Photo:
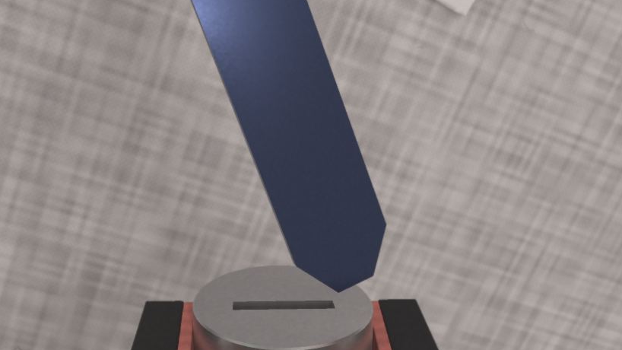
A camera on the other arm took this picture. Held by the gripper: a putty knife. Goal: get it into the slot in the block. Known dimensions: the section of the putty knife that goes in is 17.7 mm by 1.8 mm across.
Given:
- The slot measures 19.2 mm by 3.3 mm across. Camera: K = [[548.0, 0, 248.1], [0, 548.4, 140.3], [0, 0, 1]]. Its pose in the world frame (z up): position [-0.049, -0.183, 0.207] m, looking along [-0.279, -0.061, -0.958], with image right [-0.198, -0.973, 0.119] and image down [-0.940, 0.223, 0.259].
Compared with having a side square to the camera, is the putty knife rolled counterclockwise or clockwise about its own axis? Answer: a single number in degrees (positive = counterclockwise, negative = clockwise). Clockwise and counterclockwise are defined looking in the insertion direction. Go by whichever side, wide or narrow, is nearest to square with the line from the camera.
14
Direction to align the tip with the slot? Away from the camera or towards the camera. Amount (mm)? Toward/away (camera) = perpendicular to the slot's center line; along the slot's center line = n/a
away, 3.8 mm
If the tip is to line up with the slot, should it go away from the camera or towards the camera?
away
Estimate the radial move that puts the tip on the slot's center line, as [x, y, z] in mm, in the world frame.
[1.7, 11.6, -6.9]
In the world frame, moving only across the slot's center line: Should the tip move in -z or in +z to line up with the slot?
-z
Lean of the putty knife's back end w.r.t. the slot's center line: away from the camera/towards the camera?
towards
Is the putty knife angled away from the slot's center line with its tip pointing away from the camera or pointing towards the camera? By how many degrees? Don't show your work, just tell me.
away, 3°
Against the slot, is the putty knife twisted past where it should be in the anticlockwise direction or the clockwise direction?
anticlockwise
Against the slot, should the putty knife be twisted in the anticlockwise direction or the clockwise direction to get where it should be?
clockwise
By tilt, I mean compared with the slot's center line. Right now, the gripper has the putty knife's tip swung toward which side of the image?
Right
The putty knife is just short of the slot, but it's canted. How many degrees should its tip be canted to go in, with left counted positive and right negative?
+20°
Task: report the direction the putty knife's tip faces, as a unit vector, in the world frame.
[-0.98, -0.15, 0.12]
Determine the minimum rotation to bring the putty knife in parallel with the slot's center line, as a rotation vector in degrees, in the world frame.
[-2, -2, -20]
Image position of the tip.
(355, 283)
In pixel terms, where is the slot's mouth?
(283, 305)
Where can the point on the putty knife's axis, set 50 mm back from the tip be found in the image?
(254, 14)
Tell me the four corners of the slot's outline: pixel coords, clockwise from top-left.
(233, 301), (332, 300), (335, 308), (232, 309)
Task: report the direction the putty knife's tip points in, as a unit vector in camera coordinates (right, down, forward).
[0.36, 0.92, 0.17]
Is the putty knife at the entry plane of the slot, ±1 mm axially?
no
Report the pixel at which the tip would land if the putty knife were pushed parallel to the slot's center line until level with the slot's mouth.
(354, 318)
